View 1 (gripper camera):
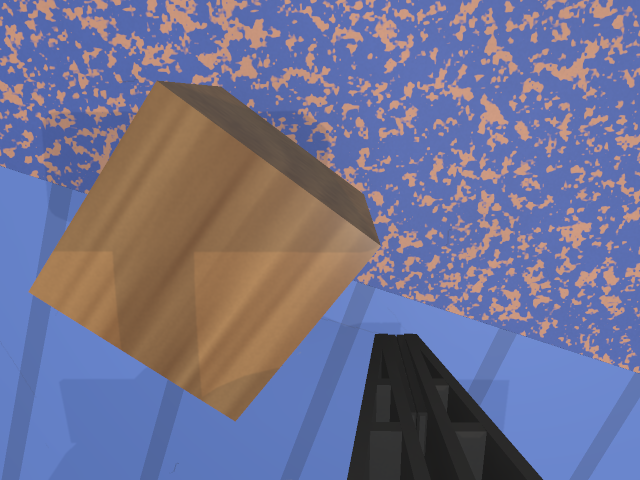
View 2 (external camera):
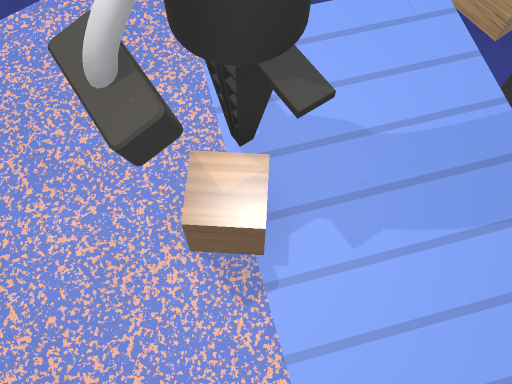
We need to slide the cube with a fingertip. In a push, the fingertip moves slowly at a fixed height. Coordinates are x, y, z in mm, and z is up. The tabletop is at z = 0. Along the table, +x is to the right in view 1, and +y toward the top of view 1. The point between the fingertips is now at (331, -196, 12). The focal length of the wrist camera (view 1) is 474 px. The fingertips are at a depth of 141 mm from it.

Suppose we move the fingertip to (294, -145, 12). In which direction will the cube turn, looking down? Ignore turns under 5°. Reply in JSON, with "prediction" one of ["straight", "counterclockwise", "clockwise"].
{"prediction": "counterclockwise"}

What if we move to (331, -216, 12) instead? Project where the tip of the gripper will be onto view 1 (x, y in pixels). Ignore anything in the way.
(392, 408)

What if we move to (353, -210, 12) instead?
(464, 393)

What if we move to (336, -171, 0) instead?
(409, 260)

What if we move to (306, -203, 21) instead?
(310, 389)

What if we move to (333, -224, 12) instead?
(398, 430)
